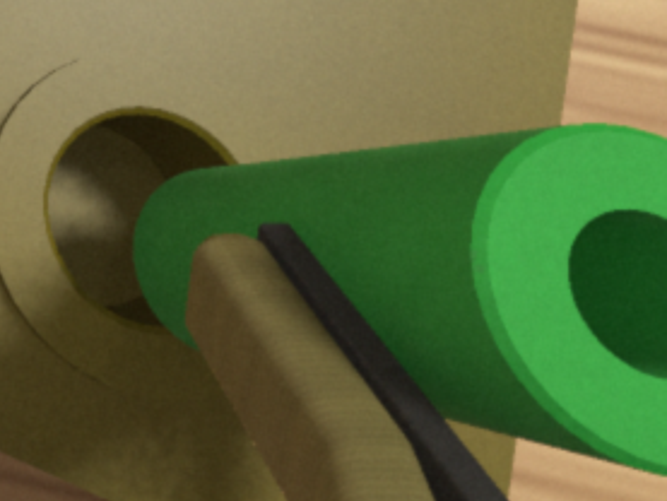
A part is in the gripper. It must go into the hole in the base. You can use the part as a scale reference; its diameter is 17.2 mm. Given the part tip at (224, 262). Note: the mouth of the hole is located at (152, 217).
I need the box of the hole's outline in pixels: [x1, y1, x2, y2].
[51, 113, 254, 327]
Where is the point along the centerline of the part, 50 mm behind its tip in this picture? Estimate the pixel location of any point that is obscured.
(629, 290)
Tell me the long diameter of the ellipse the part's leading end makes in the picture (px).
205 px
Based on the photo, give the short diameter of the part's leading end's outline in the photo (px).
169 px
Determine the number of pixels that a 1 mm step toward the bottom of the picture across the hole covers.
10.8
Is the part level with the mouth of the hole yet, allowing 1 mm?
Yes
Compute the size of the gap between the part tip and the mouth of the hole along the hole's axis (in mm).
0.4 mm
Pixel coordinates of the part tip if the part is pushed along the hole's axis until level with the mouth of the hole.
(222, 262)
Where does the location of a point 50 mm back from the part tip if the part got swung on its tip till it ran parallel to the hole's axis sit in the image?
(644, 324)
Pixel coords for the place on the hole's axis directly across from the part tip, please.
(153, 217)
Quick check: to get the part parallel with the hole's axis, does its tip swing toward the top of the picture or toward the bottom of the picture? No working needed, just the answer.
Up
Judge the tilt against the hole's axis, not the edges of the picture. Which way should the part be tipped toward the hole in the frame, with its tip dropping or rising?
rising
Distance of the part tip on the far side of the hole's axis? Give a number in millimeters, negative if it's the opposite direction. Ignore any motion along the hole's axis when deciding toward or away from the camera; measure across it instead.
6.5
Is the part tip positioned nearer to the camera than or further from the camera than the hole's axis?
Further
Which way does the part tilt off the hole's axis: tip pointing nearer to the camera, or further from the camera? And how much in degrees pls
Further, 0.6°
